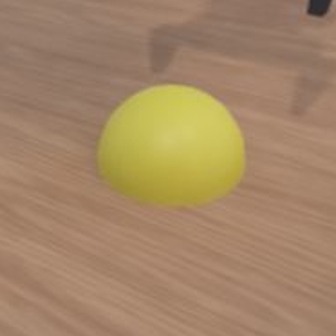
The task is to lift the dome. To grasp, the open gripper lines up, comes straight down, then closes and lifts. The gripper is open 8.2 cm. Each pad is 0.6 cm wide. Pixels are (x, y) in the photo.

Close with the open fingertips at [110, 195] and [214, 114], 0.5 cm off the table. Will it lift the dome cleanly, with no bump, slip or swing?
Yes
